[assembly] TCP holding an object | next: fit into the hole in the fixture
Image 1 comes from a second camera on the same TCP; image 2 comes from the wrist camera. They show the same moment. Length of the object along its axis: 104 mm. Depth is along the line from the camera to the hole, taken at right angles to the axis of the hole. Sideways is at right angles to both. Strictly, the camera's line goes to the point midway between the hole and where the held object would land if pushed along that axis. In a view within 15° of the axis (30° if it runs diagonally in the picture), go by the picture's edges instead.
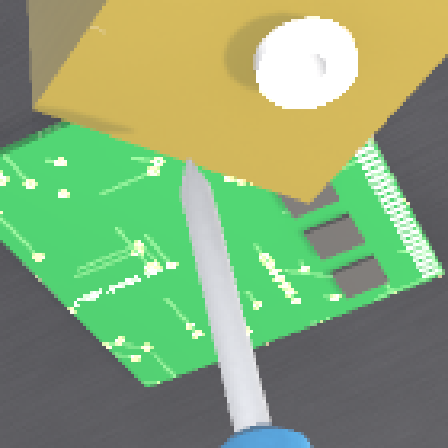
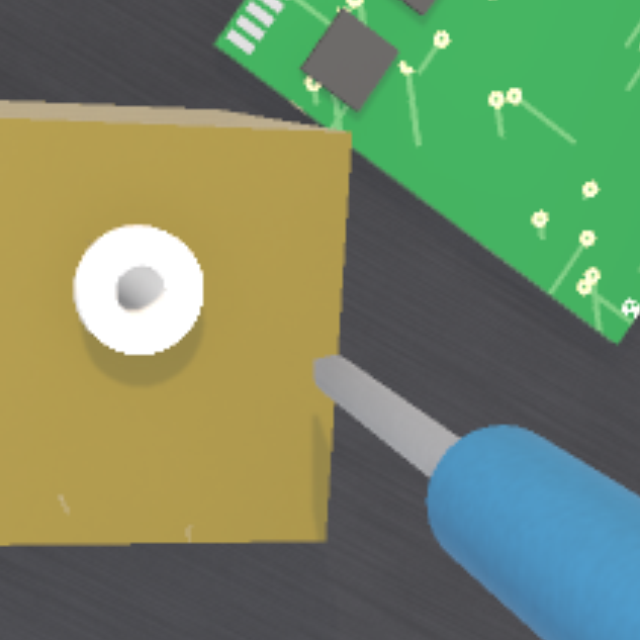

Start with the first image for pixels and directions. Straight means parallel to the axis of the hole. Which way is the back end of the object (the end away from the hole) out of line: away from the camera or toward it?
Toward it
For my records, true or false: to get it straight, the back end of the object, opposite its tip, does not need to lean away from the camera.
False
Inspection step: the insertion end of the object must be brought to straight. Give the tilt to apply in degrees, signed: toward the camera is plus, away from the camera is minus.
3.5°
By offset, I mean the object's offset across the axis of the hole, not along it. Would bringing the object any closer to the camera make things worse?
No
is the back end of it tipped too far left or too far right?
right
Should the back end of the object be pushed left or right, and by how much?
Left, 2.9°
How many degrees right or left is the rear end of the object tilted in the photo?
2.9° right.
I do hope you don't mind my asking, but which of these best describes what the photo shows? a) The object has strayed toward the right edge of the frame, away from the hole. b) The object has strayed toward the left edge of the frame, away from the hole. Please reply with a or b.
b
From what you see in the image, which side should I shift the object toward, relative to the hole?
The right
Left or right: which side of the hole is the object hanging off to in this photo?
left
